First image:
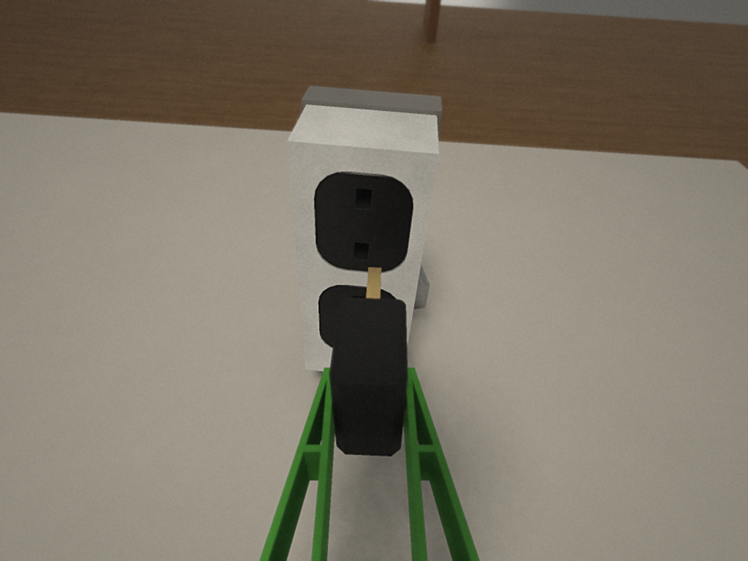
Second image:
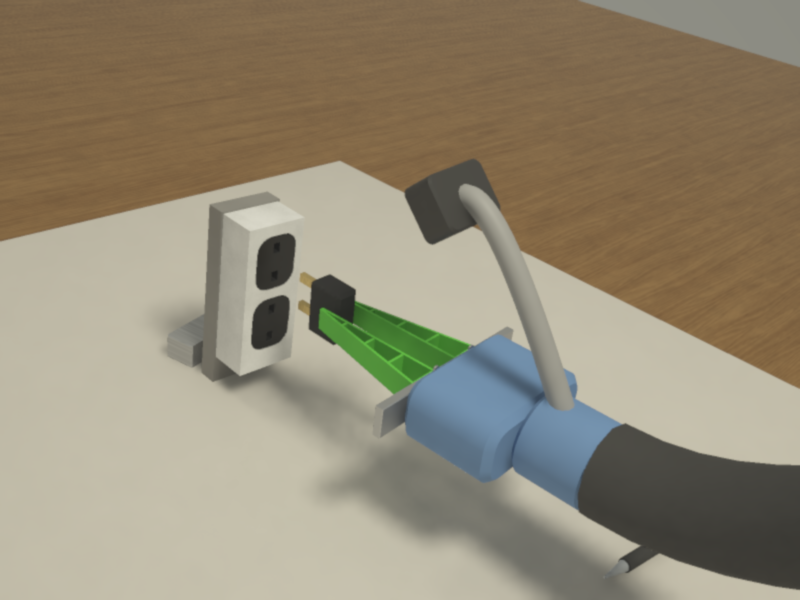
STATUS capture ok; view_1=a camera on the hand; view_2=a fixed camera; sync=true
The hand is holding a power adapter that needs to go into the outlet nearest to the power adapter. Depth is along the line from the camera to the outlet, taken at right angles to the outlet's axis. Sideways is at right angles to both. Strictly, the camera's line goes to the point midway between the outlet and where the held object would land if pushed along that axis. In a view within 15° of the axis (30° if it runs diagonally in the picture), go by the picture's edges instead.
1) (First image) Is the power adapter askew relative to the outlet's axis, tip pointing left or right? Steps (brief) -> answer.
Tip at (374, 299)
30 mm back along its center line: (370, 373)
If it were straight, that would be at (365, 373)
The difference has a component of 4.9 px right
At about 3.55 px/mm, that's 4.9 / 3.55 = 1.4 mm
Its rear end leans asin(1.4 / 30) = 3° that way, so its tip points left
Final answer: left

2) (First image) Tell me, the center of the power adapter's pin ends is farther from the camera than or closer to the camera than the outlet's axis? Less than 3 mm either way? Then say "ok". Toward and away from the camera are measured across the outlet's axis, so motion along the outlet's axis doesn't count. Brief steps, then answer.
The first image: tip at (374, 299), outlet at (362, 227)
The second image: tip at (300, 290), outlet at (275, 262)
Let g be the gap along the axis, d the offset away from the first image's camera, and s the offset to the right in the first image
s ≈ 7.6 mm
In the first image it looks 22.6 mm out along the axis: 0.58 g + 0.81 d - 0.03 s = 22.6
In the second image it looks 6.6 mm across the axis (down is positive): 0.82 d - 0.58 s = 6.6
Solving: g = 20.6 mm, d = 13.4 mm
Final answer: farther

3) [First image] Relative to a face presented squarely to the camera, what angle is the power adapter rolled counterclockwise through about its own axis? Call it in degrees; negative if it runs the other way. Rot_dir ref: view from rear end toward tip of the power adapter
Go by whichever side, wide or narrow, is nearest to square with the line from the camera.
2

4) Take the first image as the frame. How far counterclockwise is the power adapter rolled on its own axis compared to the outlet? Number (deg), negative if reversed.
3
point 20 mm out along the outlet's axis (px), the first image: (355, 263)
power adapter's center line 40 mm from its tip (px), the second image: (340, 315)
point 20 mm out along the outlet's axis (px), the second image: (294, 274)
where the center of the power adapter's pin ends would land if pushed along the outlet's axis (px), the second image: (281, 277)
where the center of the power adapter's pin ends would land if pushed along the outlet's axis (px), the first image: (379, 259)
